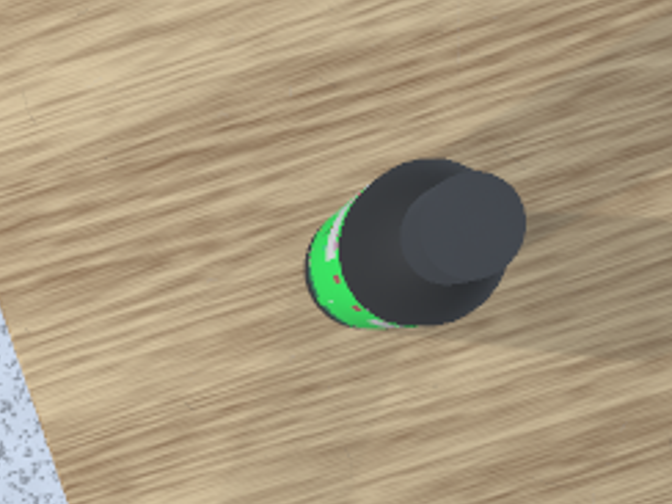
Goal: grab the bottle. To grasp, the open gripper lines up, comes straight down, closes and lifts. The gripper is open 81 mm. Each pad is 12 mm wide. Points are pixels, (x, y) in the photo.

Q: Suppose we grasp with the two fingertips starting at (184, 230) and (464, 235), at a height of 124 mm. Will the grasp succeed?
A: No.
